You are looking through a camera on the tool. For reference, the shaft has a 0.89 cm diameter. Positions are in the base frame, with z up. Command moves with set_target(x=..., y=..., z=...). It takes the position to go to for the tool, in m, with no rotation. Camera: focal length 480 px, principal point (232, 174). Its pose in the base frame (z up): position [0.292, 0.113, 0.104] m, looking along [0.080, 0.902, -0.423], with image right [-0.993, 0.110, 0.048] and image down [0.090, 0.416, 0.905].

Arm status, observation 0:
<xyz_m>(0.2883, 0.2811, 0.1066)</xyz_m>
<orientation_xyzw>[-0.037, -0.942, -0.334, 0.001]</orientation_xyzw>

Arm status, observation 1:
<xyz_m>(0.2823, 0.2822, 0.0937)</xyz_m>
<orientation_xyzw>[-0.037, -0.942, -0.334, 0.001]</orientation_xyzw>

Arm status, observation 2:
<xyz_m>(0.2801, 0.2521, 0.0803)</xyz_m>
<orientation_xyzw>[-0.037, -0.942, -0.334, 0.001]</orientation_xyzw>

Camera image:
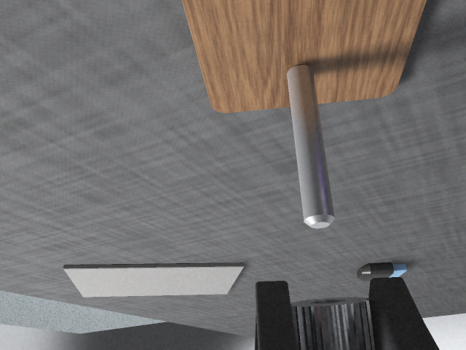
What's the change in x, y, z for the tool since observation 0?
(-0.0082, -0.0290, -0.0263)
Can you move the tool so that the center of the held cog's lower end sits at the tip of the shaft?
set_target(x=0.2797, y=0.2493, z=0.0592)
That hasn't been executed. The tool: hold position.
set_target(x=0.2801, y=0.2521, z=0.0803)
